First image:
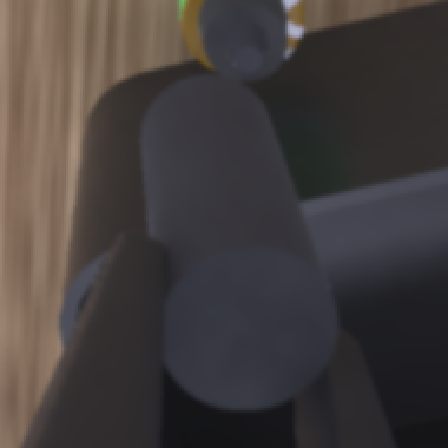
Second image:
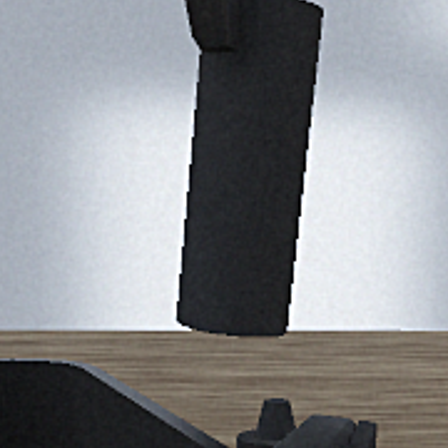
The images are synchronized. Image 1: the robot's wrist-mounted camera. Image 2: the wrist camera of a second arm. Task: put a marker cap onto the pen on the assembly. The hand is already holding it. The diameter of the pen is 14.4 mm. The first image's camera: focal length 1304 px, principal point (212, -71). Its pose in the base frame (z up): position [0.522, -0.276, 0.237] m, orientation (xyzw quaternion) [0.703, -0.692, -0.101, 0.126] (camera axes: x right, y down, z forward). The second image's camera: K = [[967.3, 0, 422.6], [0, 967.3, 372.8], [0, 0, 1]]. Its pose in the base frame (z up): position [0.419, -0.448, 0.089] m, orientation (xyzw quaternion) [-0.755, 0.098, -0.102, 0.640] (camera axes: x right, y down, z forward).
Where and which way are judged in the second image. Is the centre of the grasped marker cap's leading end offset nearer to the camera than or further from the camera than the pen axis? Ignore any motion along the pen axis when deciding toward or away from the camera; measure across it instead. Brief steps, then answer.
The second image: leading end at (232, 327), pen at (276, 400)
The first image: leading end at (206, 136), pen at (248, 59)
Let g be the gap along the axis, d the offset away from the second image's camera, and s the offset to the right in the second image
s ≈ -7.4 mm
In the second image it looks 12.5 mm out along the axis: 0.98 g + 0.19 d = 12.5
In the first image it looks -7.5 mm across the axis (right is positive): -0.96 d + 0.27 s = -7.5
Solving: g = 11.6 mm, d = 5.7 mm
So: further

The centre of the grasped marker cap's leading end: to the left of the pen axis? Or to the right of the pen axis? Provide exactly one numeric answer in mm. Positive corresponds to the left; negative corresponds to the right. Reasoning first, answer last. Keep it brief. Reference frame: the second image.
Leading end at (232, 327), pen at (276, 400)
Gap along the axis ≈ 11.7 mm
Pushed straight on, it lands at (232, 394)
Its miss has a component of 44.2 px to the left
Scale that way ≈ 5.99 px/mm
Offset = 44.2 / 5.99 = 7.4 mm
So: 7.4

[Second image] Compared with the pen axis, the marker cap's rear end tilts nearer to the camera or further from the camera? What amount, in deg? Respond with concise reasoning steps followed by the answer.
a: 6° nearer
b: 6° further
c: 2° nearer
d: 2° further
If it were straight, the marker cap would be seen about 83° from end-on
It's seen about 81° from end-on
Its rear end leans 83 - 81 = 2° nearer to the camera, so its leading end points further from the camera
So: c

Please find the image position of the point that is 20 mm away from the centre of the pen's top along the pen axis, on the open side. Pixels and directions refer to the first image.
(257, 120)

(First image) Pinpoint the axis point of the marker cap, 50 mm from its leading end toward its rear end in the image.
(245, 315)

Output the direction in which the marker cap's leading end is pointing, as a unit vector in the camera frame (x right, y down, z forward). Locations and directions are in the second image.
[-0.14, 0.97, 0.18]

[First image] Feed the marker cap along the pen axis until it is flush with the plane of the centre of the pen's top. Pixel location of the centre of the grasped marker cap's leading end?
(204, 99)
